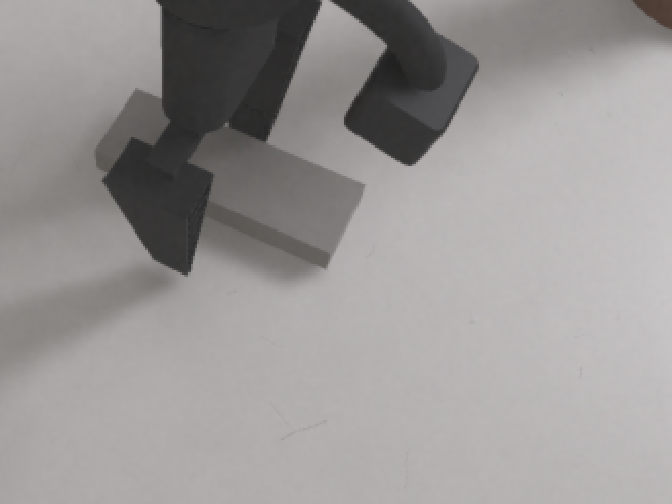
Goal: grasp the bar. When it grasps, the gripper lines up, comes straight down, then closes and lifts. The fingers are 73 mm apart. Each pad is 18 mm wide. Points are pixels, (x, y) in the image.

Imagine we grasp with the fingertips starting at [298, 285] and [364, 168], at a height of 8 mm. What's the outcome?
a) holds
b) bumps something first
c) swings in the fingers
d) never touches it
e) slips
a
